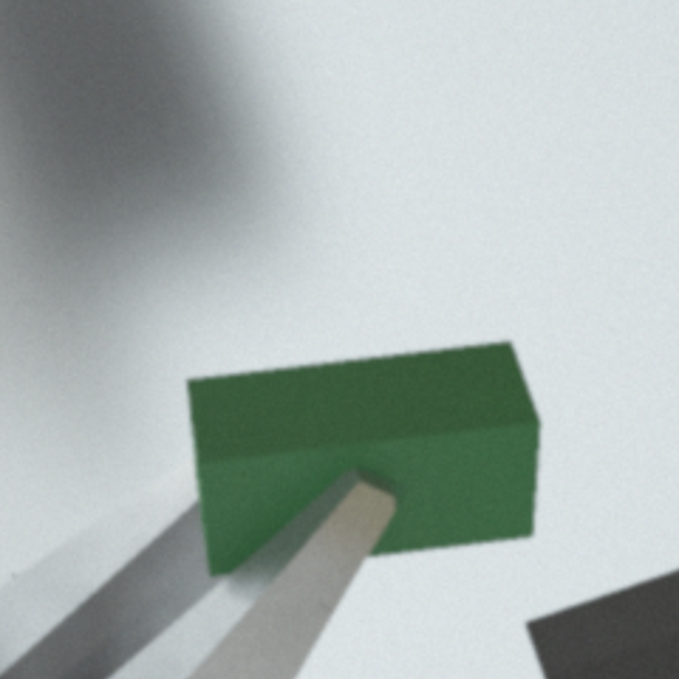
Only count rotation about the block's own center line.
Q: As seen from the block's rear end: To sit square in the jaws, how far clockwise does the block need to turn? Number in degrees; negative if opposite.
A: 2
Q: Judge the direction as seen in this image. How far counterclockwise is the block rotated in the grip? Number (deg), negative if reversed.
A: -2
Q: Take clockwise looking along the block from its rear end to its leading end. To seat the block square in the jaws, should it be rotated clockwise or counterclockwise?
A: Clockwise
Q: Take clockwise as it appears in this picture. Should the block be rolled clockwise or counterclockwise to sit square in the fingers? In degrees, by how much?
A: 2 degrees counterclockwise
